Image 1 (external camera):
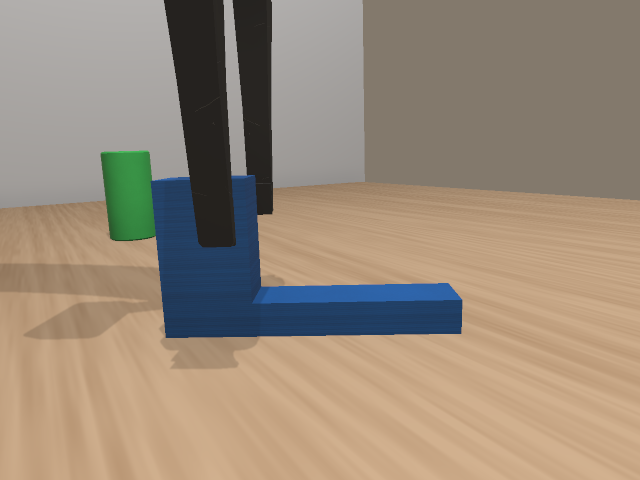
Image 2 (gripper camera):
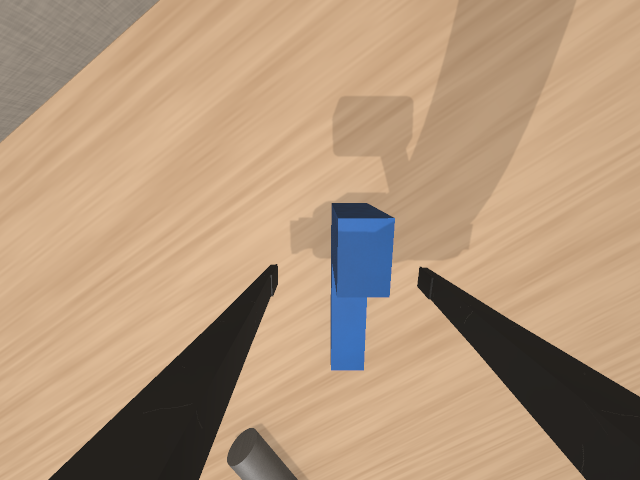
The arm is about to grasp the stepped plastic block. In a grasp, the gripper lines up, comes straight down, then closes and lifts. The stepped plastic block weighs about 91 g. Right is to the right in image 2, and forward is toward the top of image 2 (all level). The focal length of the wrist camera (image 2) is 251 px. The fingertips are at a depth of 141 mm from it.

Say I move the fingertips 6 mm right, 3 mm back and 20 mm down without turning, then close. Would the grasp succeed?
Yes
